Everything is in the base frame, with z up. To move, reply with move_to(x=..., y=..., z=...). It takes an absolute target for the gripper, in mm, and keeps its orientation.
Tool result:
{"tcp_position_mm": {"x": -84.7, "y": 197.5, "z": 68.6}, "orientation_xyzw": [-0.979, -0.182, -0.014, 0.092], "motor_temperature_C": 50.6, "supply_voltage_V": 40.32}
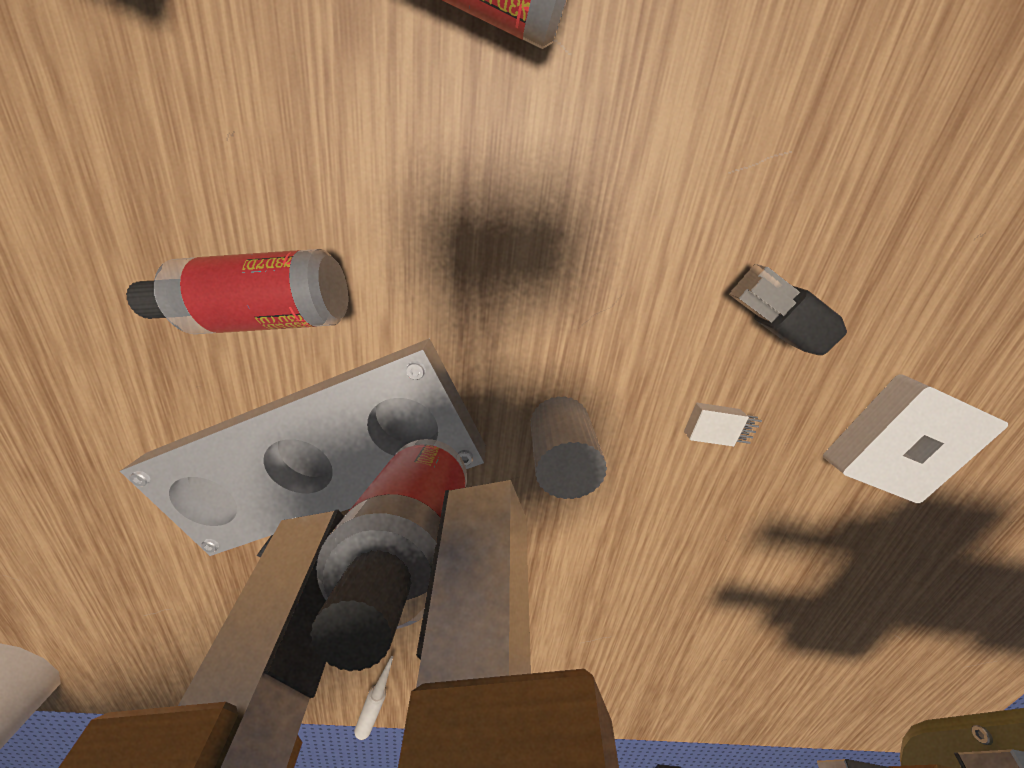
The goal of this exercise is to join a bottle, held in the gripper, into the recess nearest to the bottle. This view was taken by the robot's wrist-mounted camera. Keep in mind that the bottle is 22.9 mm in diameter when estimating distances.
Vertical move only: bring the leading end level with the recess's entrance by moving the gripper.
move_to(x=-84.7, y=197.5, z=40.3)
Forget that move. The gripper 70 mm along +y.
move_to(x=-84.7, y=267.5, z=68.6)
